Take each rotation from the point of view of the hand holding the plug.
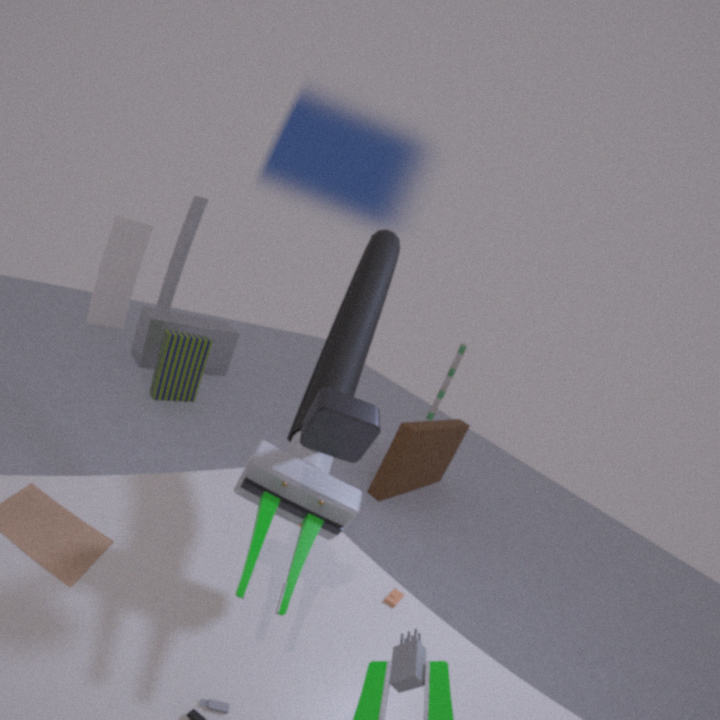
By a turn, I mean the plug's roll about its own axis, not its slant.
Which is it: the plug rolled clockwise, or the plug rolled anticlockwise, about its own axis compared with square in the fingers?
Anticlockwise
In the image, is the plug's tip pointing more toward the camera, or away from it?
Away
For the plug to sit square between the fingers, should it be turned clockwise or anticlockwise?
Clockwise
